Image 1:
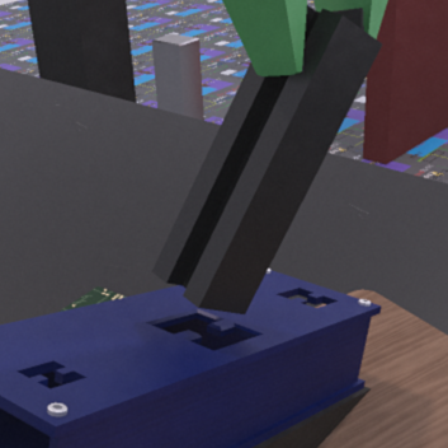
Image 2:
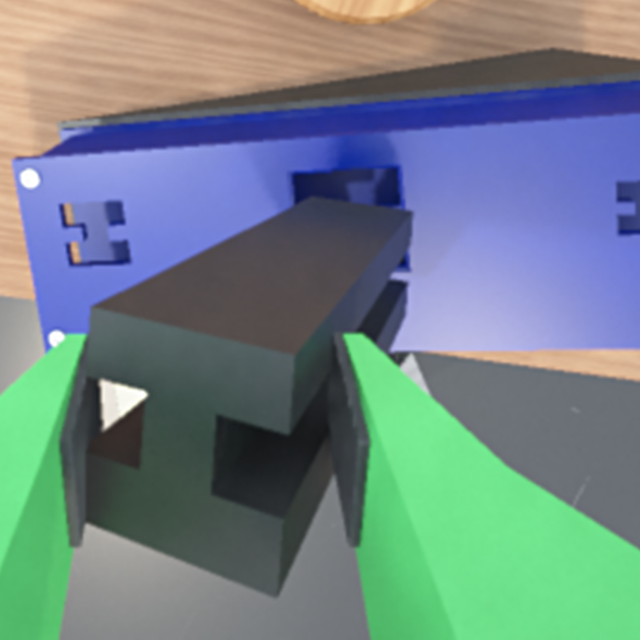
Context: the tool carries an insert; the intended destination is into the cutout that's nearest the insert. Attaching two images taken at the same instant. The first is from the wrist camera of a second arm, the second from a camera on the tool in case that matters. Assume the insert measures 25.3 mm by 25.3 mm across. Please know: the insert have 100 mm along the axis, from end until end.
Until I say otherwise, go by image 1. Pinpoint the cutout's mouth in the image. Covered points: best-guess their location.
x=205, y=328

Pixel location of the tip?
x=198, y=293

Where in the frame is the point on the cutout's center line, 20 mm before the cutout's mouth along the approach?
x=213, y=273

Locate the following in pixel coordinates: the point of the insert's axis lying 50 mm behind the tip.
x=263, y=161

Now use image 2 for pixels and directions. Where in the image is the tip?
x=357, y=254

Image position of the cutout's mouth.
x=348, y=221

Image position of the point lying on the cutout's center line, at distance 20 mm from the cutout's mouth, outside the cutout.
x=349, y=253

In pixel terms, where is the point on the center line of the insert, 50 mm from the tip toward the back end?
x=301, y=312

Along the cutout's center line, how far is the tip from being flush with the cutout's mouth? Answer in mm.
12.0 mm

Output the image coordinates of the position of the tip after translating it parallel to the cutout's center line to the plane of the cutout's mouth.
x=356, y=234

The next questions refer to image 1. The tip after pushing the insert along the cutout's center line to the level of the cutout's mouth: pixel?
x=193, y=325

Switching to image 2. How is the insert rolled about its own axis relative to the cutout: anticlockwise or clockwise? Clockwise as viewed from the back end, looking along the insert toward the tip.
Clockwise

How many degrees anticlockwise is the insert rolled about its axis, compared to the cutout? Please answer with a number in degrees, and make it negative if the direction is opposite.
-8

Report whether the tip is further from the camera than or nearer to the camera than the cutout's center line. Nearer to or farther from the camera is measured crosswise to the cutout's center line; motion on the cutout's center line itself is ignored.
Further

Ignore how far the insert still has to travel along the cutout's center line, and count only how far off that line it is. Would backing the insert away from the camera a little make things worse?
Yes

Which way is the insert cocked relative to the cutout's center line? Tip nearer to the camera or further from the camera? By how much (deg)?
Further, 12°

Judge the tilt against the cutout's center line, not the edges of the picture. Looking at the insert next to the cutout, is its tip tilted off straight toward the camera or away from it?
Its tip is tilted off away from the camera.

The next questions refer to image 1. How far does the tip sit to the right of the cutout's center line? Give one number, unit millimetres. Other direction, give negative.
-4.1
